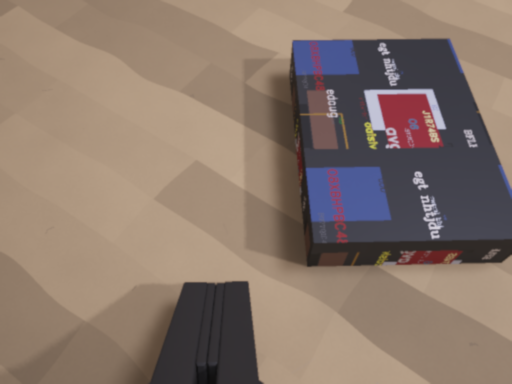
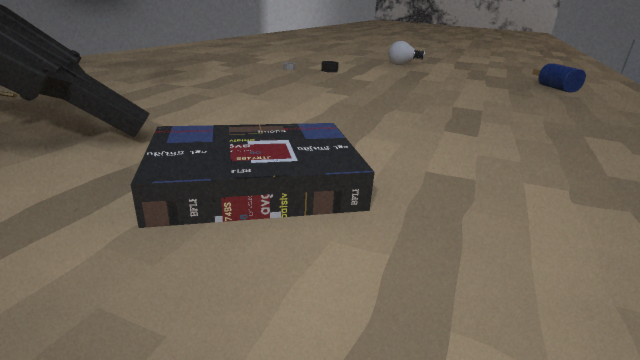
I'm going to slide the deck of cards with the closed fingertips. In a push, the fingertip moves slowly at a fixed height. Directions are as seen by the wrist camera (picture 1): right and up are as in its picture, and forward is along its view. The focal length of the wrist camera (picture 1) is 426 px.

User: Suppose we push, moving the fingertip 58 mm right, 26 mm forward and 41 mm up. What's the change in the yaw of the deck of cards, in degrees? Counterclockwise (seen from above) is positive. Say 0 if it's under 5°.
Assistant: 27
